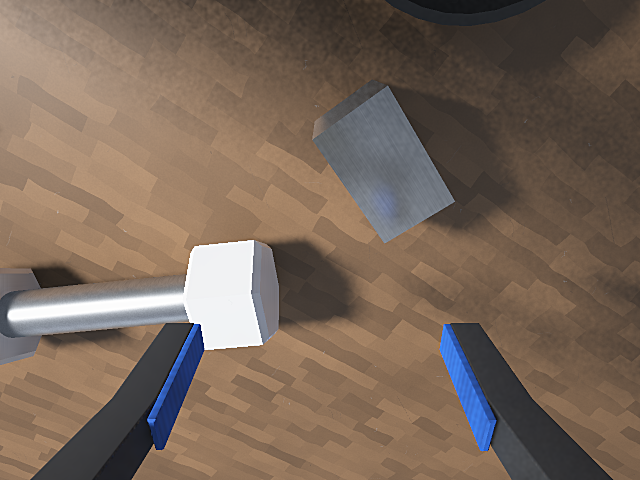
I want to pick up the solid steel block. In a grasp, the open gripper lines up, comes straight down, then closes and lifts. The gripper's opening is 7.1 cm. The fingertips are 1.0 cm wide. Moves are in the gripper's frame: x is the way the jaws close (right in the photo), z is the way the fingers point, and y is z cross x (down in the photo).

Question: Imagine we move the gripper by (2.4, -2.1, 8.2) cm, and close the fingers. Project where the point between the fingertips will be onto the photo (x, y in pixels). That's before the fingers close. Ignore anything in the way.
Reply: (373, 186)

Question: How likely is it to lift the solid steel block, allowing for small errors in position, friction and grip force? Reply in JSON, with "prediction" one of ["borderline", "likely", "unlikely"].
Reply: {"prediction": "borderline"}

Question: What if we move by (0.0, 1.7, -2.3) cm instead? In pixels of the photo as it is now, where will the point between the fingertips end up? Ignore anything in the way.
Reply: (321, 444)
